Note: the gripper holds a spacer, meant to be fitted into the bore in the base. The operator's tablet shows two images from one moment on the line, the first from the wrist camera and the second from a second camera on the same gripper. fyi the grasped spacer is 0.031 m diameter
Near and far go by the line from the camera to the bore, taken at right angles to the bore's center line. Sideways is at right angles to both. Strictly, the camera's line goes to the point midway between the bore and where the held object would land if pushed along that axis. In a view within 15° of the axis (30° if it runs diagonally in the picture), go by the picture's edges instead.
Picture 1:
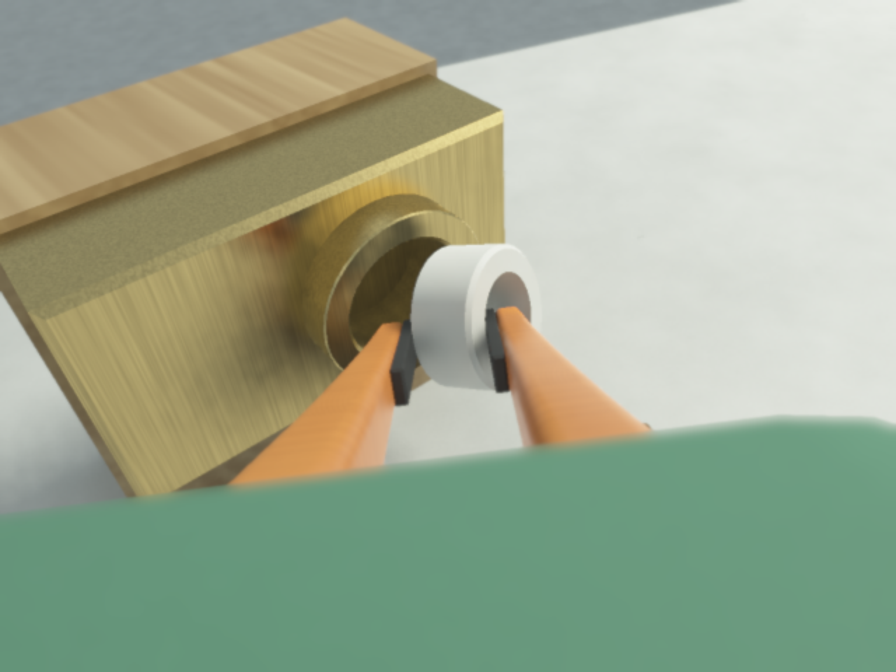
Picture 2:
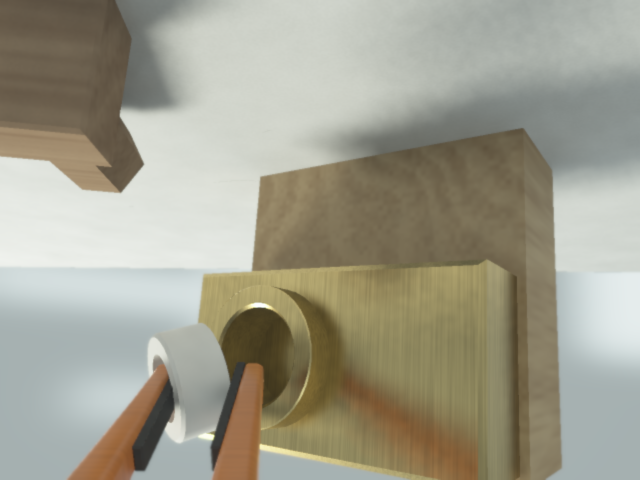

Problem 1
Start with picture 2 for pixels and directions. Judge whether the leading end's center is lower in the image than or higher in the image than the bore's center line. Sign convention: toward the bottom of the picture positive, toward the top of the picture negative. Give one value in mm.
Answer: 6.1
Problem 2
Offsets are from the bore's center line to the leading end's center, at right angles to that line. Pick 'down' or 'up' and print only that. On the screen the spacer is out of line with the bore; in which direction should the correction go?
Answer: up
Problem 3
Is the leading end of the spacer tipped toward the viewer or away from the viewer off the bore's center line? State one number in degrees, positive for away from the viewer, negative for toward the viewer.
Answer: -25
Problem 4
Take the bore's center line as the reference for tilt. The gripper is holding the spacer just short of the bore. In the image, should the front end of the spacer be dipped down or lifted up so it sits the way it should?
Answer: down
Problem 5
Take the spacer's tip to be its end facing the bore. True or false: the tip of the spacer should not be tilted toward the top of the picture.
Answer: True
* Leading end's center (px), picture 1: (454, 316)
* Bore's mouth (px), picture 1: (408, 300)
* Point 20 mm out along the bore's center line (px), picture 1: (460, 343)
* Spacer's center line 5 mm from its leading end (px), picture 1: (473, 317)
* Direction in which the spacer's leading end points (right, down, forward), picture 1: [-0.83, -0.04, 0.56]
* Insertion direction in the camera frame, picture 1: [-0.62, -0.51, 0.60]
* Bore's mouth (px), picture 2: (253, 355)
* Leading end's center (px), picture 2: (210, 374)
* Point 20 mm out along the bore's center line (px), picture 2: (207, 353)
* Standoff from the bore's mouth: 17.7 mm
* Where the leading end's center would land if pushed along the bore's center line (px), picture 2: (250, 374)
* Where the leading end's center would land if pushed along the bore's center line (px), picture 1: (407, 279)
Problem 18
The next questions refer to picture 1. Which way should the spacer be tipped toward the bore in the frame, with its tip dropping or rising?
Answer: rising
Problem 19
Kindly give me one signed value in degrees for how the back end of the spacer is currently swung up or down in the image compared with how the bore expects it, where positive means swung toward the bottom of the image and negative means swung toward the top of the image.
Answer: -30°
